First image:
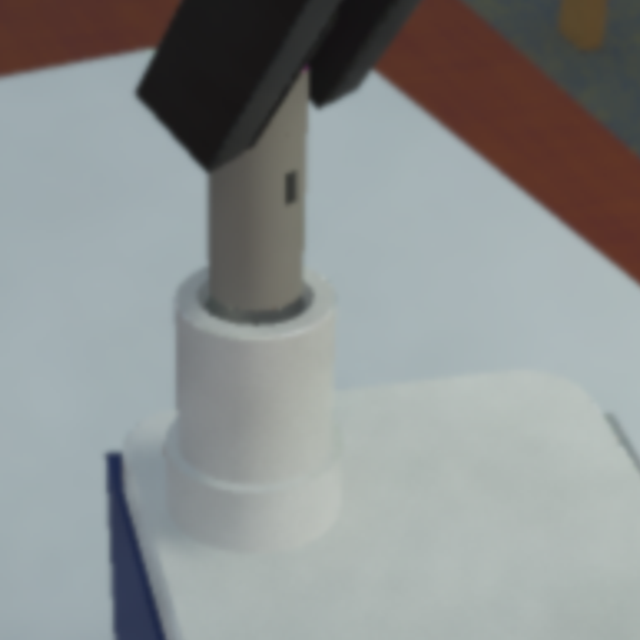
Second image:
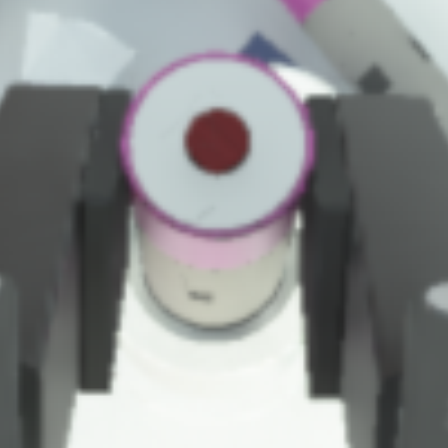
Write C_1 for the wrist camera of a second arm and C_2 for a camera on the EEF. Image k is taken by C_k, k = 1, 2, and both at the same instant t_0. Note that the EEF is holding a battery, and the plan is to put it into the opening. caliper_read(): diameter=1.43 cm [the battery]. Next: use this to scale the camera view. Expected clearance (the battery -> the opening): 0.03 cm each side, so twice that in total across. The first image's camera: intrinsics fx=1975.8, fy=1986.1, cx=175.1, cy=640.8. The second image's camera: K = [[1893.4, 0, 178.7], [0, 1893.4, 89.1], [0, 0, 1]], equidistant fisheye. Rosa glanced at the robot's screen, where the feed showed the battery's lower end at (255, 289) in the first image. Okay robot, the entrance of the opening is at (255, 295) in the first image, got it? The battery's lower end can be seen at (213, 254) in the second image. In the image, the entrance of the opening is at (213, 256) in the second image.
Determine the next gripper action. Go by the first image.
It's lined up and straight, so slide it straight in.
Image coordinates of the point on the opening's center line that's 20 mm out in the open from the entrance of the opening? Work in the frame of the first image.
(256, 172)
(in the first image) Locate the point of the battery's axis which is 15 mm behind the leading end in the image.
(256, 197)
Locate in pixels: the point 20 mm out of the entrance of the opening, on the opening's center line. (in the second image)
(214, 219)
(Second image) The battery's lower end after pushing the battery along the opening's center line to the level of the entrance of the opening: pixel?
(213, 256)
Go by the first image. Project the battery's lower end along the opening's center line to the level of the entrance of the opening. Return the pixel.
(255, 295)
